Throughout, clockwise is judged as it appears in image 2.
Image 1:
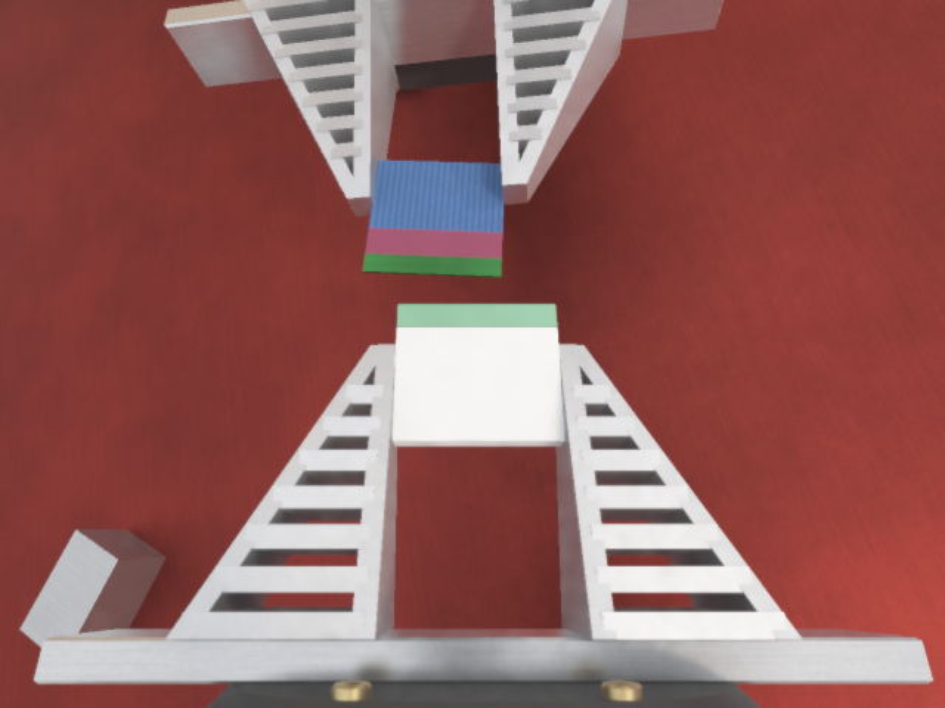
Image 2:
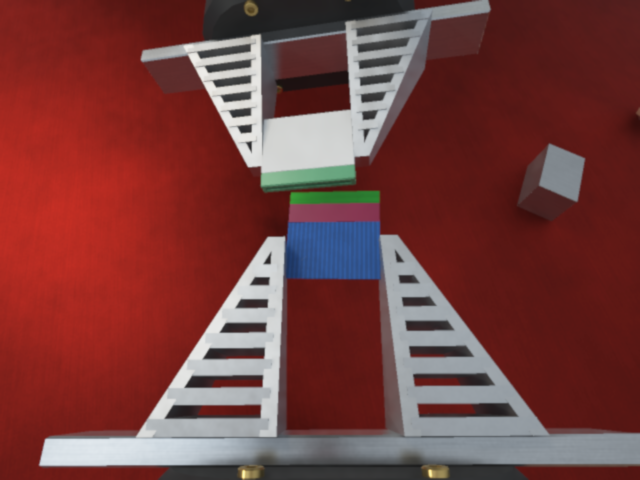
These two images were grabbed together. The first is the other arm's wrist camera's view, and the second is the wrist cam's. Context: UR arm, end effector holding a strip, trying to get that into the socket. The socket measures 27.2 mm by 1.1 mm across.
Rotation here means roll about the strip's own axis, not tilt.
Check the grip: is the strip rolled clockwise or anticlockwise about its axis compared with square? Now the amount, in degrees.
6 degrees anticlockwise
